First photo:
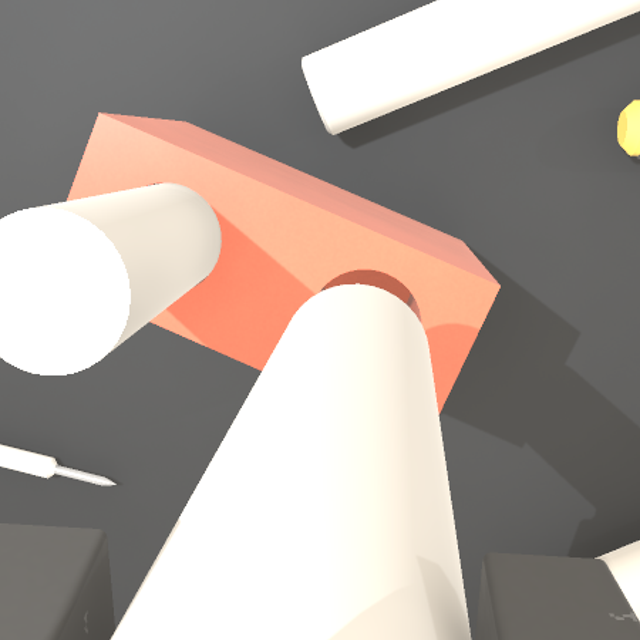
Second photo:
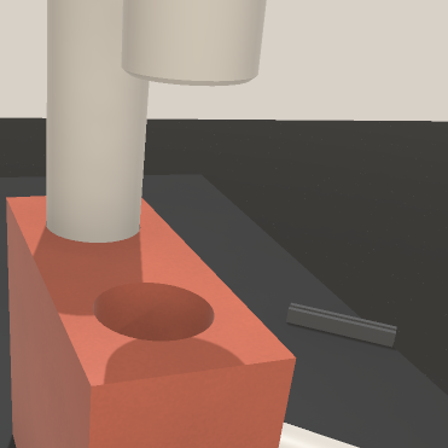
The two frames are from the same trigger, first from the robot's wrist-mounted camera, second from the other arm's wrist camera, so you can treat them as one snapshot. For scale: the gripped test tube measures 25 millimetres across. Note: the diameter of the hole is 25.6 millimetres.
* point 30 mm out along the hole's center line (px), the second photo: (165,170)
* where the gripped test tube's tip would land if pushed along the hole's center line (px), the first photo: (361,303)
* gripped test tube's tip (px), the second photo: (189,75)
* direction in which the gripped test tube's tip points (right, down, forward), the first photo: [0.12, -0.17, 0.98]
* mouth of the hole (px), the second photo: (153,309)
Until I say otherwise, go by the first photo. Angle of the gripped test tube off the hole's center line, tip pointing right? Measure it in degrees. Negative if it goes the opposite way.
1
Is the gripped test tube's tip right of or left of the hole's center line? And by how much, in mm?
0.9 mm left
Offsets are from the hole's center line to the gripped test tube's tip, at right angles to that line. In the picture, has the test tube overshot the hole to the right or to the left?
It has overshot to the left.
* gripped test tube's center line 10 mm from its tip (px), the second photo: (193,16)
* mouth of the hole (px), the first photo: (364,324)
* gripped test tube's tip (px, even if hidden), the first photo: (355,354)
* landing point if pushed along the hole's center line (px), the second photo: (168,301)
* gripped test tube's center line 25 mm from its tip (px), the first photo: (346,400)
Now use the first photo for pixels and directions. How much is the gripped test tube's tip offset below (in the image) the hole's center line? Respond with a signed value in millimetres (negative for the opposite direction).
-5.1
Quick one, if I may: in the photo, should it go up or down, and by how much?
Down, 5.1 mm
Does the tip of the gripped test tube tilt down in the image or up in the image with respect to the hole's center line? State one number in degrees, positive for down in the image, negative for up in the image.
-1
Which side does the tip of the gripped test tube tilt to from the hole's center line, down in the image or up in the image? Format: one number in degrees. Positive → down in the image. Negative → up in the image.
-1
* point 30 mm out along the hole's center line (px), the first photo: (362,358)
